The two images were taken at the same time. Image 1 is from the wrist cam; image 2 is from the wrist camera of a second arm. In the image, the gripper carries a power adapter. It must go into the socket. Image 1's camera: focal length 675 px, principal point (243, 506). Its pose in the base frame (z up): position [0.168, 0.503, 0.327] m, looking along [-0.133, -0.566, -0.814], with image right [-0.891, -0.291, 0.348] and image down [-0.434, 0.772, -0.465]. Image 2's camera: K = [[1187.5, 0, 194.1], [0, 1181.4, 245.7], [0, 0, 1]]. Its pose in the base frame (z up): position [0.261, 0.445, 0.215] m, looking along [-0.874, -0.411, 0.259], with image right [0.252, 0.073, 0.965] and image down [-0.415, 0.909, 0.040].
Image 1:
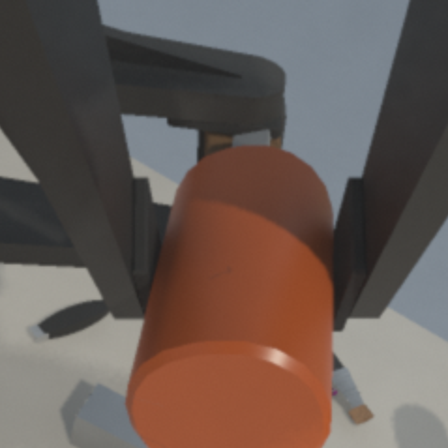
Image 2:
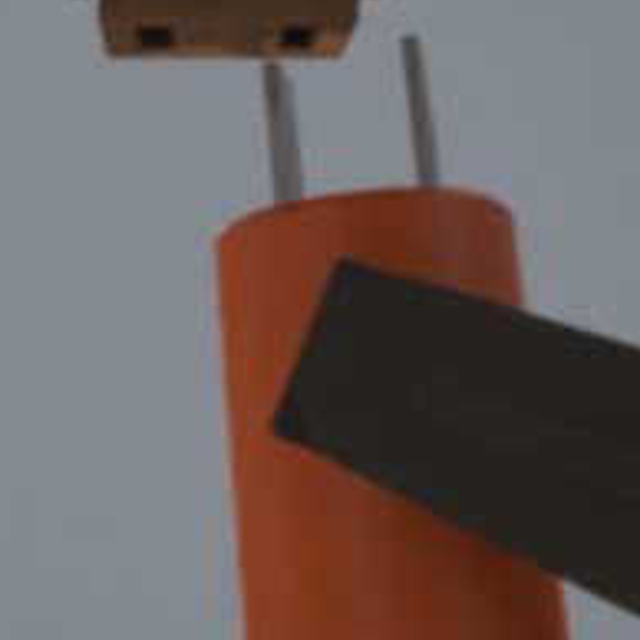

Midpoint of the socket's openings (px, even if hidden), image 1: (239, 218)
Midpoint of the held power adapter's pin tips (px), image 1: (259, 170)
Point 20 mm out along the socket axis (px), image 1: (241, 289)
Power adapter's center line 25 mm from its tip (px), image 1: (249, 253)
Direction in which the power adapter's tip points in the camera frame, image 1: [0.08, -0.82, 0.57]
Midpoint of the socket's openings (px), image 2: (226, 38)
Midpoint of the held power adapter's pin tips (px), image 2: (344, 58)
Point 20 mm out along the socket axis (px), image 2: (227, 259)
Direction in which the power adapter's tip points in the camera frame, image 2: [-0.07, -0.98, 0.21]
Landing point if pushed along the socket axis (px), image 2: (344, 47)
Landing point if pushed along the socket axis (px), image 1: (259, 167)
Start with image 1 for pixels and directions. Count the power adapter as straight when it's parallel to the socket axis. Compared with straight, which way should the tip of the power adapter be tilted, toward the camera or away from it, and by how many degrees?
Toward the camera, 5°
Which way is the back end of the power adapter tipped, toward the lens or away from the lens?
Toward the lens
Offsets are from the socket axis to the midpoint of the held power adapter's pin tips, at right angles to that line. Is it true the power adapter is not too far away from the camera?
Yes
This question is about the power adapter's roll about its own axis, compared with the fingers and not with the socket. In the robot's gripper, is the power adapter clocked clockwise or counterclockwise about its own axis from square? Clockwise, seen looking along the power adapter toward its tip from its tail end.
Counterclockwise
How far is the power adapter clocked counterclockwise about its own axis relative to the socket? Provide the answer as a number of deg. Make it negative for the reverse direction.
+18
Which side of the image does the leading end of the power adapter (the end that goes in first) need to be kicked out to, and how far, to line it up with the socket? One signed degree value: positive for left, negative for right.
5°
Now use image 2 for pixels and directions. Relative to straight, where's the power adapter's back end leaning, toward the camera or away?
It's leaning toward the camera.
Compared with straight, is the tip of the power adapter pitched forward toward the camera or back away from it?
The tip is pitched back away from the camera.
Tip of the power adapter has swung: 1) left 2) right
1
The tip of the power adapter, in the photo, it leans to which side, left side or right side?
left
